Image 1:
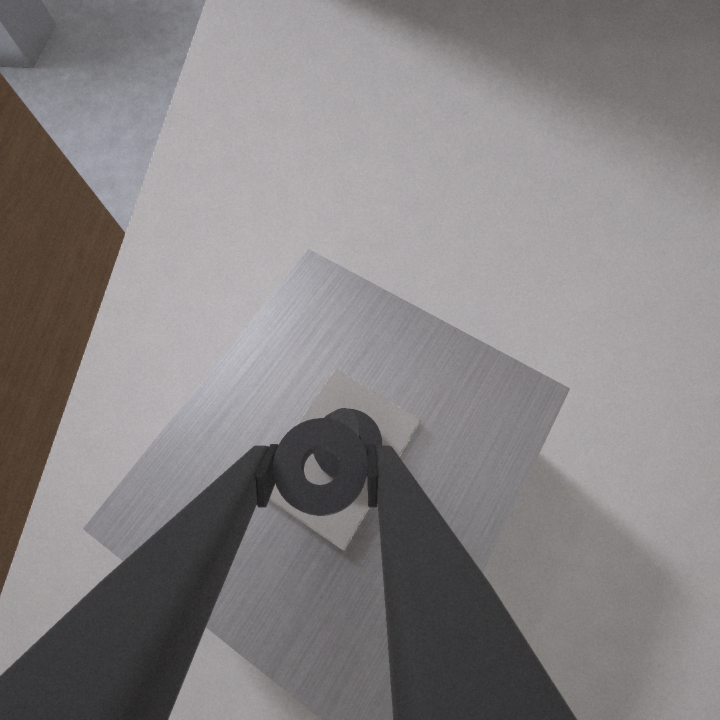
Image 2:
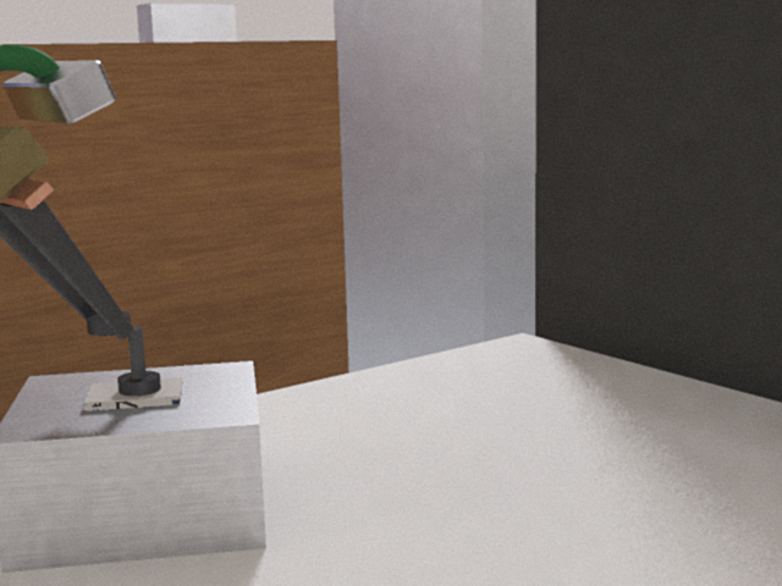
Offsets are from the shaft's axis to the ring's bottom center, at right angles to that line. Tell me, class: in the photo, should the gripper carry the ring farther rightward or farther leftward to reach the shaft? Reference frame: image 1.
It should carry it farther rightward.
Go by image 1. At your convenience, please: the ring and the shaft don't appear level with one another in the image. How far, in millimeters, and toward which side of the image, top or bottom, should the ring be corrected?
Toward the top, 13.8 mm
